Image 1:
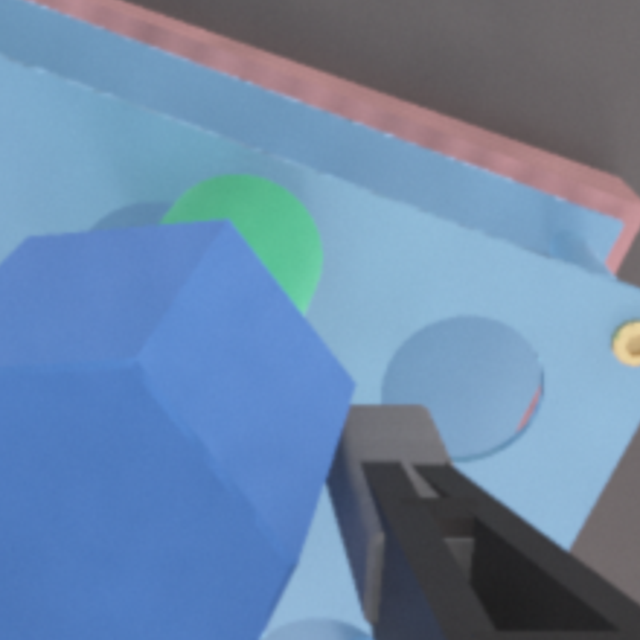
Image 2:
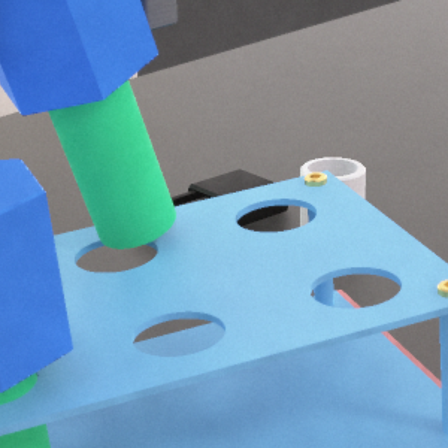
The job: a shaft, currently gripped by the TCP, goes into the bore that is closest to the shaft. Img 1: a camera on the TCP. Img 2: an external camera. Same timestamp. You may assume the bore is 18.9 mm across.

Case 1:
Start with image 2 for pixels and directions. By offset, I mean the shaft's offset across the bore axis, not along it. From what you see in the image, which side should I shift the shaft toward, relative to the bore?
The left
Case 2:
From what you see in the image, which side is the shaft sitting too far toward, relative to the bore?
The right
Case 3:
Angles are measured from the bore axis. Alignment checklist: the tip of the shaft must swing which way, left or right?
left
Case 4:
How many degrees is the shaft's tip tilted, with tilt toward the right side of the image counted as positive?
11°
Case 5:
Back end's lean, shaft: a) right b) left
b
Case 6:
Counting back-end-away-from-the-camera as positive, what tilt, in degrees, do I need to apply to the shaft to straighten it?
7 degrees
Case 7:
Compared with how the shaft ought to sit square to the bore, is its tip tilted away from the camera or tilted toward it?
Away from the camera
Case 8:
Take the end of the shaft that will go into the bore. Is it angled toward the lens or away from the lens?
Away from the lens
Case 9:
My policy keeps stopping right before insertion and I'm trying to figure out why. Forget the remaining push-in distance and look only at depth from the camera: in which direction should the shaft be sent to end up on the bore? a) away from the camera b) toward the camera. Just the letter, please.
b
